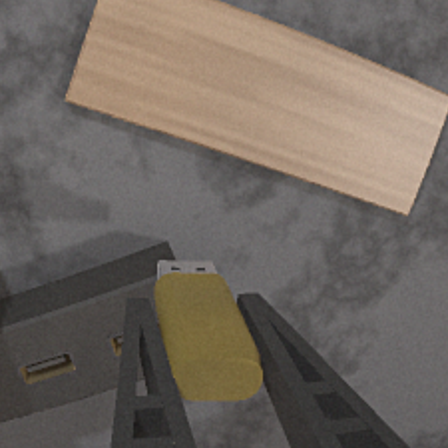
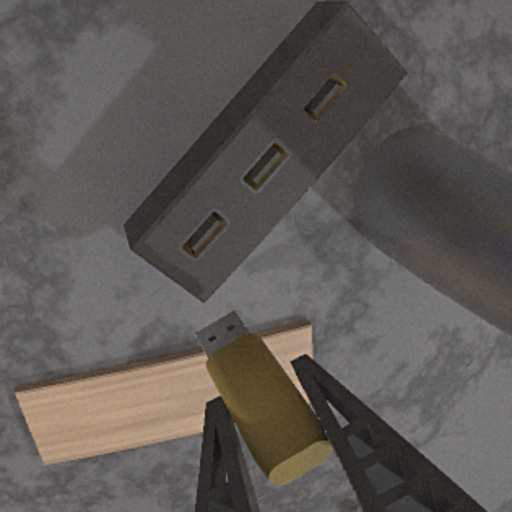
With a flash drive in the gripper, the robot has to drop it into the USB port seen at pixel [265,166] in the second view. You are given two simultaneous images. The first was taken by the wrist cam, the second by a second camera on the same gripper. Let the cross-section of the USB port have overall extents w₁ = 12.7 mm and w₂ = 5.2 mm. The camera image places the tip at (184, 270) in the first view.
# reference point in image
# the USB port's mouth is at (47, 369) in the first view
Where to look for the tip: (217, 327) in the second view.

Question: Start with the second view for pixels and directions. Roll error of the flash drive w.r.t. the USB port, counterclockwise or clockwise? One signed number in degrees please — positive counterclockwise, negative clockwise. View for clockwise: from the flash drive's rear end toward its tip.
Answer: -22
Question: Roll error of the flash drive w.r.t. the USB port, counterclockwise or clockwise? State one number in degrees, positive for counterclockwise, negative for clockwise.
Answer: -22
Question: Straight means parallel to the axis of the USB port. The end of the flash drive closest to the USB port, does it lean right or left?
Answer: It leans left.
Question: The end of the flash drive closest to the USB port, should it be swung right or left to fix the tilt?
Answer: It should be swung right.
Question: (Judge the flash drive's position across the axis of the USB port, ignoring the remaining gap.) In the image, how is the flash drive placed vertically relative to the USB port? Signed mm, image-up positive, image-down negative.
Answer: -40 mm
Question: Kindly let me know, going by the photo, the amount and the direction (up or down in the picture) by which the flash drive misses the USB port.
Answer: Down, 40 mm
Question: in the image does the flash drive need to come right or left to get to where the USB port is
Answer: right
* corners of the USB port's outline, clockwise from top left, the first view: (19, 368), (68, 352), (75, 369), (26, 384)
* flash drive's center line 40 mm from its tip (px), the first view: (209, 351)
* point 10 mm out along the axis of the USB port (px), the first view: (46, 391)
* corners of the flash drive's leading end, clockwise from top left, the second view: (193, 333), (234, 309), (240, 321), (200, 344)
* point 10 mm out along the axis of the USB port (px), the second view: (280, 177)
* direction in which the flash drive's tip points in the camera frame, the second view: [-0.19, -0.40, 0.90]
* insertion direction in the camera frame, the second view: [-0.10, -0.38, 0.92]
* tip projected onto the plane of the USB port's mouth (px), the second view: (210, 312)
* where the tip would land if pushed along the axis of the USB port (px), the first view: (178, 257)
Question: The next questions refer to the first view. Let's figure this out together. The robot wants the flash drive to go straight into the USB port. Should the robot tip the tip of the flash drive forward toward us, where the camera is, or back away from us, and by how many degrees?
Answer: Forward toward us, 4 degrees.
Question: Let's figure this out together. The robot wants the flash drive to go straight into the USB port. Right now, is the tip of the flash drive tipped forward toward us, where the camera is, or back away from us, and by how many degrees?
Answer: Back away from us, 4 degrees.
